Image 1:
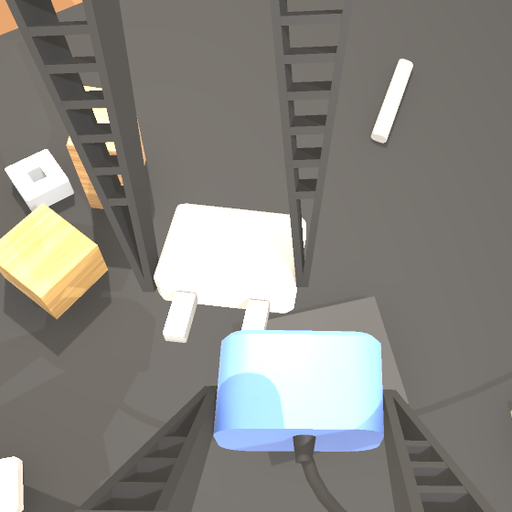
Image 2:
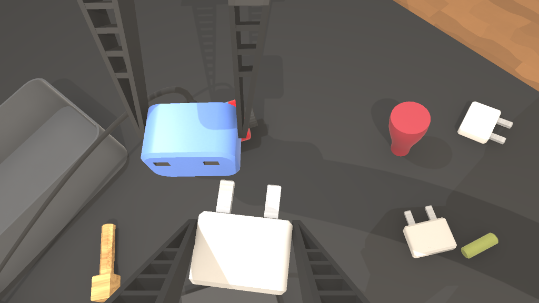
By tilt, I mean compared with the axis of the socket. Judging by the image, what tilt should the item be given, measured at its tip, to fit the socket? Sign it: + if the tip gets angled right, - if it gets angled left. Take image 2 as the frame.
-5°
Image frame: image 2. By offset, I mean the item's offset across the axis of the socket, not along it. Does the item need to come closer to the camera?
Yes.
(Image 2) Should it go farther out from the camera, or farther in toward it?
Farther in toward the camera, 9 mm.
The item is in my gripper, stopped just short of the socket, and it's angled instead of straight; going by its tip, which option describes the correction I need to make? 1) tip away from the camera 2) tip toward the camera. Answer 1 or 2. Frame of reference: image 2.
1
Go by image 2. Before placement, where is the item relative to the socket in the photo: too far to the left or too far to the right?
It's too far to the right.
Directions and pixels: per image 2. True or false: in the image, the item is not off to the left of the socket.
True
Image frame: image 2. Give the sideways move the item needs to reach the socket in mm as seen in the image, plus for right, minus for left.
-29 mm
